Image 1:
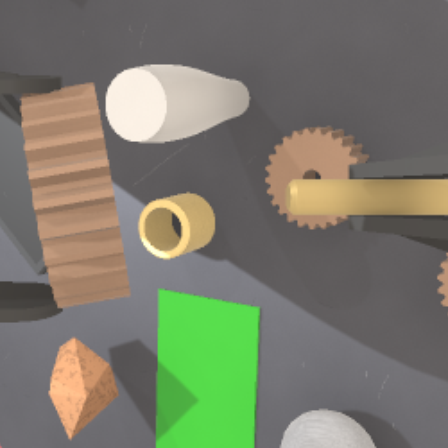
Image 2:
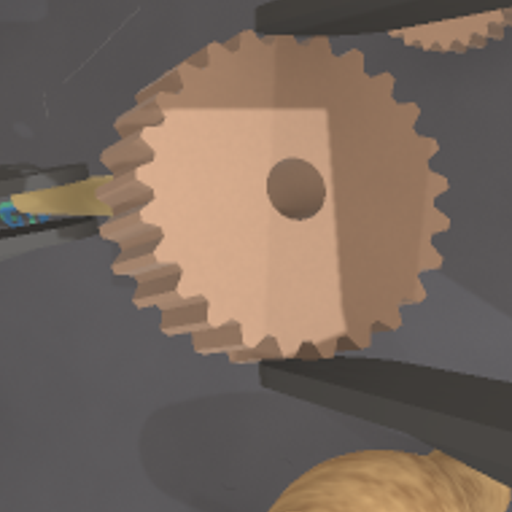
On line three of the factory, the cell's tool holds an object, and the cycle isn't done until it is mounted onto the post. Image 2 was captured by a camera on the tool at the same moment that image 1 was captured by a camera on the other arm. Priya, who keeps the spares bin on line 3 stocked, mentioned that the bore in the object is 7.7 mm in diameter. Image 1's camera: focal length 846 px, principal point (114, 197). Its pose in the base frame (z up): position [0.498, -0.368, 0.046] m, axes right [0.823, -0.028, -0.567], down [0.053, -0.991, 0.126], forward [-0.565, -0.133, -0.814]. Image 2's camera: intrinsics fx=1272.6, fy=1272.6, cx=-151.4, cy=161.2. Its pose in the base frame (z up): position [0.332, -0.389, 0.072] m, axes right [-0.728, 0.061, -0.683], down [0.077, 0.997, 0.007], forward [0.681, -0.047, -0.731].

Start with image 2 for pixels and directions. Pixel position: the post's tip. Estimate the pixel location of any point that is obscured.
(138, 195)
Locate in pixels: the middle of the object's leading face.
(244, 207)
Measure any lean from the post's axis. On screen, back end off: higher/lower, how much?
Higher, 10°
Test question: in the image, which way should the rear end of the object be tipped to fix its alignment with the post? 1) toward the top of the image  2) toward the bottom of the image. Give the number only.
2
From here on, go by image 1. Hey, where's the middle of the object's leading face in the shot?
(111, 189)
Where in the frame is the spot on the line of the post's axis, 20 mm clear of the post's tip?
(182, 197)
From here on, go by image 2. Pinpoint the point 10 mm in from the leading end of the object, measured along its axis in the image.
(282, 193)
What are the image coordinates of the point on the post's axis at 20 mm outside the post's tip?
(198, 195)
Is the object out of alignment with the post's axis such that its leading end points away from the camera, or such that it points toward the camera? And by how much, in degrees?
Away, 2°
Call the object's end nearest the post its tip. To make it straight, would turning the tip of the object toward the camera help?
Yes
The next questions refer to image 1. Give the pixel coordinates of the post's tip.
(288, 197)
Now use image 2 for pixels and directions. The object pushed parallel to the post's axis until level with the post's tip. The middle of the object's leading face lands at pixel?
(136, 205)
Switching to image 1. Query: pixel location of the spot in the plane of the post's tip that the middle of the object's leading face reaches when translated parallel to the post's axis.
(288, 189)
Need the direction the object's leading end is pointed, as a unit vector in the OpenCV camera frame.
[0.99, -0.17, 0.01]
